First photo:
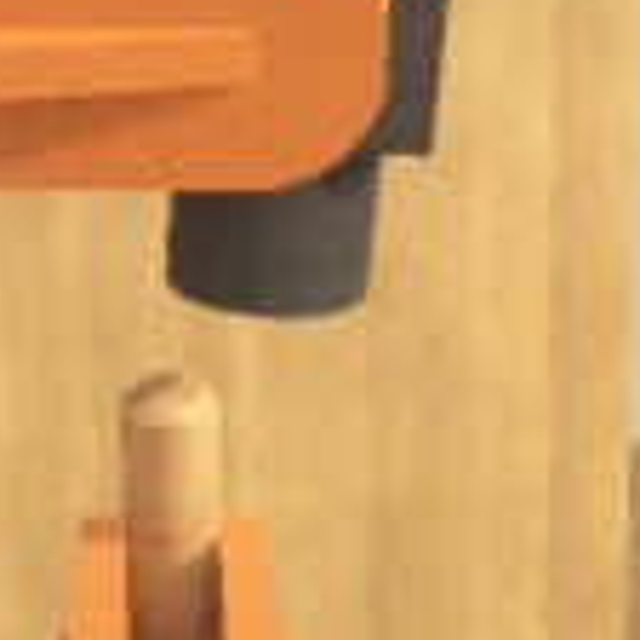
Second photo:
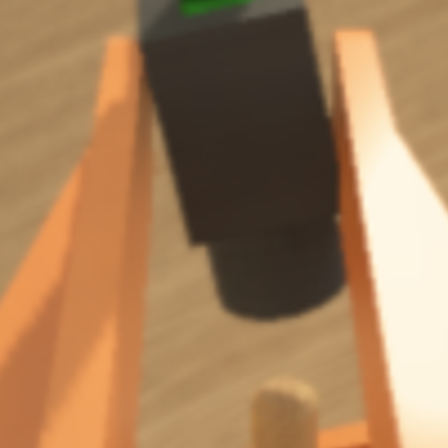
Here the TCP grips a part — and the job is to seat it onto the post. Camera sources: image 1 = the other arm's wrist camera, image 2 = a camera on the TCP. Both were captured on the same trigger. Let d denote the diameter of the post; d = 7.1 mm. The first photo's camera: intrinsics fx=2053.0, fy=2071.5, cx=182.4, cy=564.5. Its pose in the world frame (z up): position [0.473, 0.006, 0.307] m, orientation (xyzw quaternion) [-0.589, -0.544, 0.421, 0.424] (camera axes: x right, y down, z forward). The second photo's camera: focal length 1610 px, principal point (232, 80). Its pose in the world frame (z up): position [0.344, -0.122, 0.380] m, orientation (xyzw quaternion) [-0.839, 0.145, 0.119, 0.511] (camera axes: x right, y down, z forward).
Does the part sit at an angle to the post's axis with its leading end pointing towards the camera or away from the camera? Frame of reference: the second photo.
towards

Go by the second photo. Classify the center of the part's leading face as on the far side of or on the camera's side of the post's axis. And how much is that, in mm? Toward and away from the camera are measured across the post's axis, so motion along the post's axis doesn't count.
far side, 6.9 mm
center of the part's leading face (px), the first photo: (265, 286)
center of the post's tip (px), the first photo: (168, 388)
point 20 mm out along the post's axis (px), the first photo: (163, 124)
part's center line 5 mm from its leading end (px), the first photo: (271, 215)
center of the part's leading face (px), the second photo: (284, 286)
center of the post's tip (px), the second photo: (284, 392)
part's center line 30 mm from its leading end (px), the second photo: (223, 23)
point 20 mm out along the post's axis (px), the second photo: (281, 226)
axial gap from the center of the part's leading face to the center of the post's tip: 8.4 mm
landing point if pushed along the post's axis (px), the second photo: (285, 352)
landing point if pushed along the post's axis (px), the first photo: (264, 392)

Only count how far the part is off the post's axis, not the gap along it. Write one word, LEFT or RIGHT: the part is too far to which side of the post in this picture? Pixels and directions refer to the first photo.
RIGHT

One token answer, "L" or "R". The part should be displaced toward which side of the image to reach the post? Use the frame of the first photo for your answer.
L
